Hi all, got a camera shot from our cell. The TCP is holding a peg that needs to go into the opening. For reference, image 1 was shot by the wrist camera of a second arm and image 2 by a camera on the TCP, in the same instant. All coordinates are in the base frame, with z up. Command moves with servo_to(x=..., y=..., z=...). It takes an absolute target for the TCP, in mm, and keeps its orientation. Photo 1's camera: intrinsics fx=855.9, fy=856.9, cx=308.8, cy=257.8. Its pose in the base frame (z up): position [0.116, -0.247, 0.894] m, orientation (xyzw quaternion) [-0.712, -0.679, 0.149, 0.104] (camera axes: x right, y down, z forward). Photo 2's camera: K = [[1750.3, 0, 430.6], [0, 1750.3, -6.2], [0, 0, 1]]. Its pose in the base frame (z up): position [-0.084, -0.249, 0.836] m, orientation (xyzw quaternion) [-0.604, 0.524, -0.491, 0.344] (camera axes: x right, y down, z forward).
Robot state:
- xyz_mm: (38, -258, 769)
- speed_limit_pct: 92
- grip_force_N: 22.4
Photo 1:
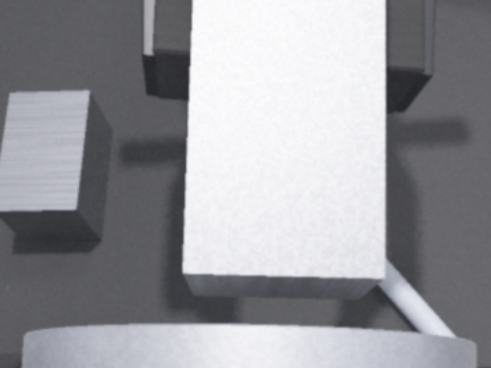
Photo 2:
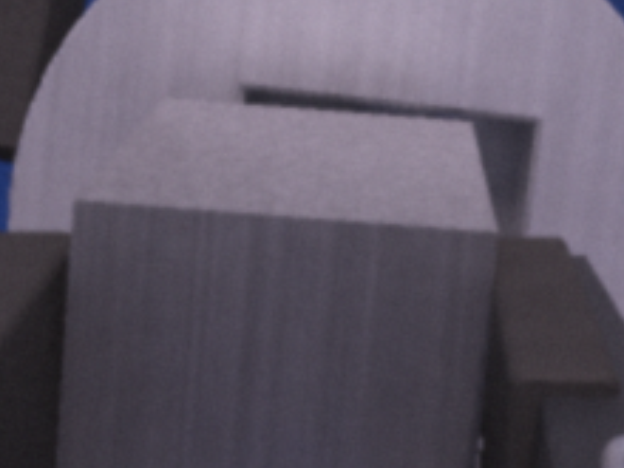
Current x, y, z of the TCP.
(38, -258, 769)
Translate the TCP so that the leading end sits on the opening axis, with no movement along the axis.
servo_to(x=38, y=-264, z=769)
